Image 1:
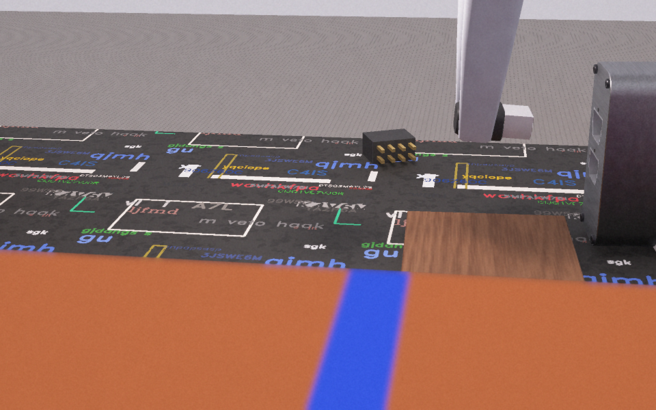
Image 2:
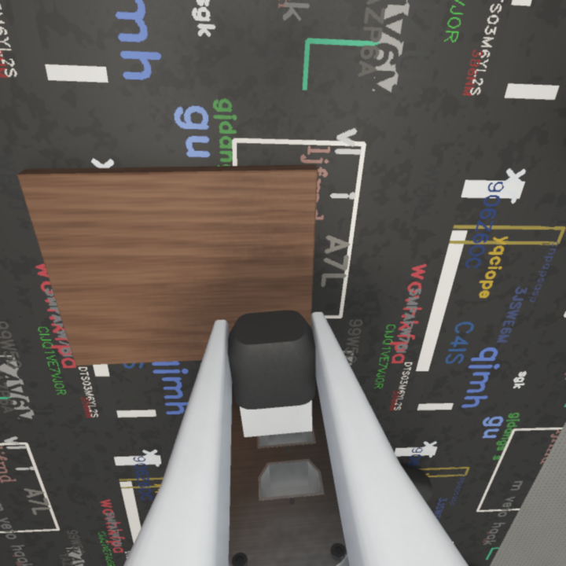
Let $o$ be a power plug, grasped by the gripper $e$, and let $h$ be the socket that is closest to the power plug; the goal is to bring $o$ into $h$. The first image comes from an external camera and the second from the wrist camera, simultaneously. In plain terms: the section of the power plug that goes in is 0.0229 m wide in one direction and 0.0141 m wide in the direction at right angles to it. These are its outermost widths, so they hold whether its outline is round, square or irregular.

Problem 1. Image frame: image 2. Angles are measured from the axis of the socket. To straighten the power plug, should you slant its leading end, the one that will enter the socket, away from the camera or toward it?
toward
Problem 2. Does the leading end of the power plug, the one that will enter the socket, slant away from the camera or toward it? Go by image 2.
away
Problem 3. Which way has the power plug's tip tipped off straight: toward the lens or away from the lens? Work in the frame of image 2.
Away from the lens, by 4°.
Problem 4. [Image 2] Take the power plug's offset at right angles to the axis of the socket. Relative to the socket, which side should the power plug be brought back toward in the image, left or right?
Right
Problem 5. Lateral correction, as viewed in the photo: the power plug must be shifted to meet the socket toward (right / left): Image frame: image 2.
Right
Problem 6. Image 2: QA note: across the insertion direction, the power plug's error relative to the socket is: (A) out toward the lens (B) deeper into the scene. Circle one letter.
A
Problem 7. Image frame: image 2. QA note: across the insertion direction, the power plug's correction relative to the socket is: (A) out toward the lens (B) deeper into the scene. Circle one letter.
B
